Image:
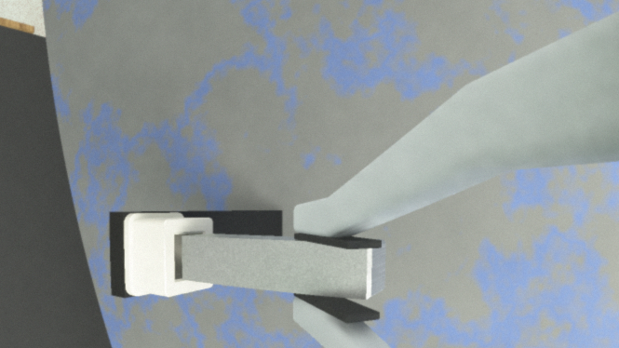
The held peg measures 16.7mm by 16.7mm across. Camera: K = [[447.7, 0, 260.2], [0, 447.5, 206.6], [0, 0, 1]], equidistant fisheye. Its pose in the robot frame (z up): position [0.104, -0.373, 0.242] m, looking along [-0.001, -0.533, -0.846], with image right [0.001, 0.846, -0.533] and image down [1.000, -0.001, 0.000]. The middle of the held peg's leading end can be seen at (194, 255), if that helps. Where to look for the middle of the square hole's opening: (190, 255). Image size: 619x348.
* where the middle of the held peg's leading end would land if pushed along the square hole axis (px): (190, 255)
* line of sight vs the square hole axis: 49.1°
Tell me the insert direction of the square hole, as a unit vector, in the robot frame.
[0.00, -1.00, 0.00]
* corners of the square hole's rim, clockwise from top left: (175, 234), (204, 232), (204, 274), (176, 280)
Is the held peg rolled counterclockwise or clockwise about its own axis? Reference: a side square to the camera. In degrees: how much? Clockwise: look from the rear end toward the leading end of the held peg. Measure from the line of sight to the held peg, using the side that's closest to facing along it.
counterclockwise, 8.1°
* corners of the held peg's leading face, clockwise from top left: (181, 238), (206, 236), (206, 272), (182, 276)
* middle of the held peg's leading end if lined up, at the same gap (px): (194, 255)
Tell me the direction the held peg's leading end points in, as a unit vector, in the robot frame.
[0.00, -1.00, 0.00]
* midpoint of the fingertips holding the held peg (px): (307, 264)
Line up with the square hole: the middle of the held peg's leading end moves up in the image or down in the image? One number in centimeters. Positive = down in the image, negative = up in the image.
0.0
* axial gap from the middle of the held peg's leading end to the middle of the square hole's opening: 0.2 cm
